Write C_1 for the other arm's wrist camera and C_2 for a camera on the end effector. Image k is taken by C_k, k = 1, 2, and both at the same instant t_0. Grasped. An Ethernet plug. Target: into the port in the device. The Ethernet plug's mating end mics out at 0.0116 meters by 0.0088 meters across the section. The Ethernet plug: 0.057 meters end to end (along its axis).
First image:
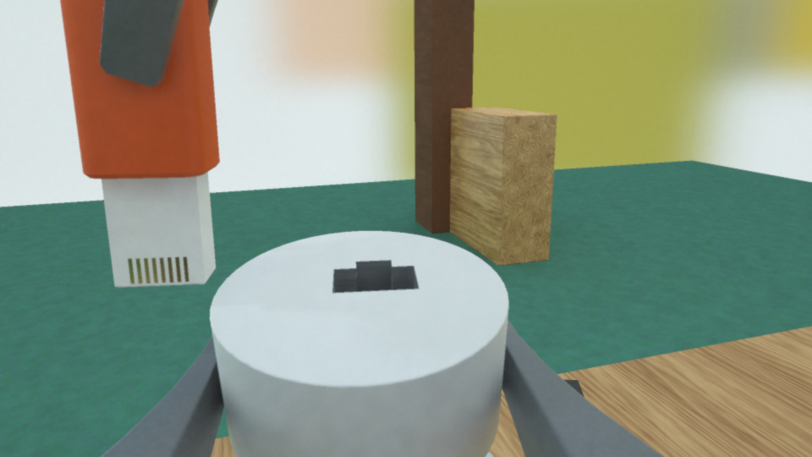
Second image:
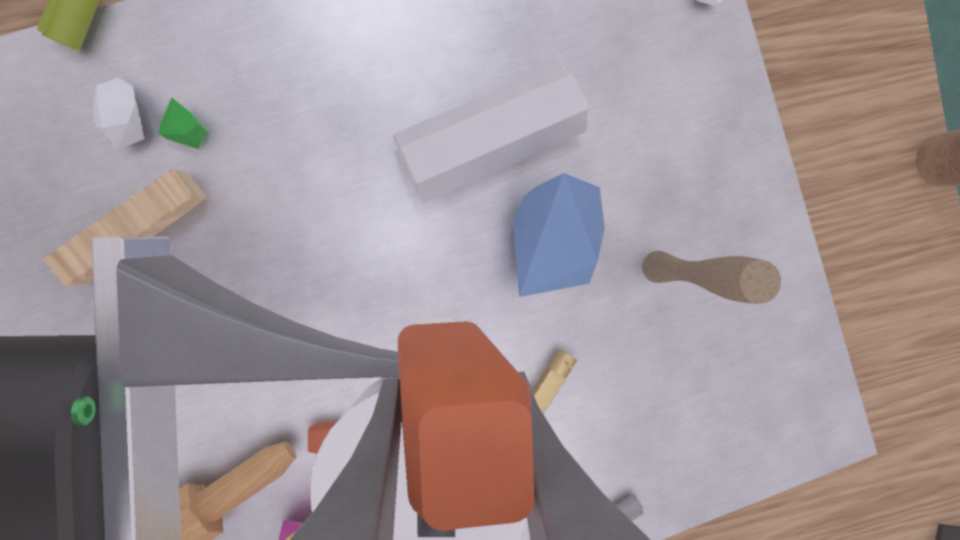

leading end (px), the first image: (167, 278)
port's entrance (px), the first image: (375, 278)
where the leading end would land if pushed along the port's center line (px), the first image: (169, 286)
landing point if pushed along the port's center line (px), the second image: (435, 348)
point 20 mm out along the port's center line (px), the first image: (371, 143)
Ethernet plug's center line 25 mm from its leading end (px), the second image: (447, 384)
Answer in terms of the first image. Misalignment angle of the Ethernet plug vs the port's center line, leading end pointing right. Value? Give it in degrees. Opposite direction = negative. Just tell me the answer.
-3
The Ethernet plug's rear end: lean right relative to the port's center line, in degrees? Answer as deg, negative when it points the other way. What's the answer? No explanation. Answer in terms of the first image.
3
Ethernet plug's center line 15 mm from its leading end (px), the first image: (156, 171)
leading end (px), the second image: (434, 350)
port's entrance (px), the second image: (435, 505)
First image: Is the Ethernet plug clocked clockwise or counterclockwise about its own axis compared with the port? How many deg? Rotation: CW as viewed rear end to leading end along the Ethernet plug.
counterclockwise, 1°
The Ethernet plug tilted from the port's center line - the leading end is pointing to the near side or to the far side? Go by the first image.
near side
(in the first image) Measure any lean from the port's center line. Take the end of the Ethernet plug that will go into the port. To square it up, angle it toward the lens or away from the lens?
Away from the lens
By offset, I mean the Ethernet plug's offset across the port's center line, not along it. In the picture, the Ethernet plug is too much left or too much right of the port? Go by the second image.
Too much left
